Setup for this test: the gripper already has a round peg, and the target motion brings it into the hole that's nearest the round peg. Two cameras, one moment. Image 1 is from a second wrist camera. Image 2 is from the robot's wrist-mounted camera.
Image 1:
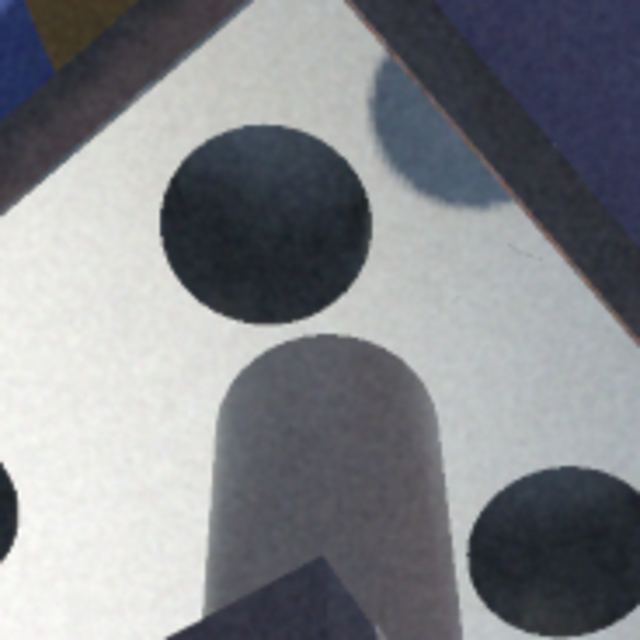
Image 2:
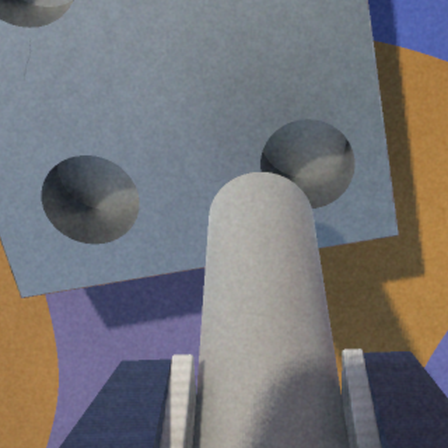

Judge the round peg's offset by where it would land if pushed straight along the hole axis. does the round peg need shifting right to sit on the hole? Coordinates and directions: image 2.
yes
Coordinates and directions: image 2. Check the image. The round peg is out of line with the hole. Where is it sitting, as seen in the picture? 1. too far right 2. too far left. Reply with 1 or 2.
2
